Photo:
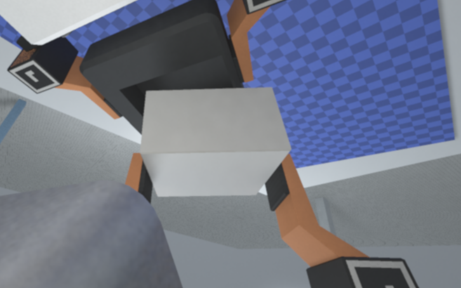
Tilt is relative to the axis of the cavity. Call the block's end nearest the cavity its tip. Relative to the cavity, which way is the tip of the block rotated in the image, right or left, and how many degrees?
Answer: Left, 2 degrees
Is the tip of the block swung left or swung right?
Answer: It's swung left.
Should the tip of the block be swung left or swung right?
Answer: It should be swung right.
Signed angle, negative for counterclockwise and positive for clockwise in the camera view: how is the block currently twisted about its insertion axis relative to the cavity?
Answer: 22°
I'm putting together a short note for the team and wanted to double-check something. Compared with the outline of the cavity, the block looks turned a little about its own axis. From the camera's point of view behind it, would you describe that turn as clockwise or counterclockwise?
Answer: Clockwise
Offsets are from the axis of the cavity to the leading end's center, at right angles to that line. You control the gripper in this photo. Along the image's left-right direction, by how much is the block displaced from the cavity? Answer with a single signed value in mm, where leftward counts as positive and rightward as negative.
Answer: -8.6 mm
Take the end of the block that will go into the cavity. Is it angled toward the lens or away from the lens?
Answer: Toward the lens
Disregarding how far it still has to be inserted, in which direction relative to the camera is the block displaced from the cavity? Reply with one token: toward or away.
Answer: toward
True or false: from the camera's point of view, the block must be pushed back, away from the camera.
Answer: True
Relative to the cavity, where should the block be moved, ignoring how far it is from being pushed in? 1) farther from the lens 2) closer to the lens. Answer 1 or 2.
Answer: 1
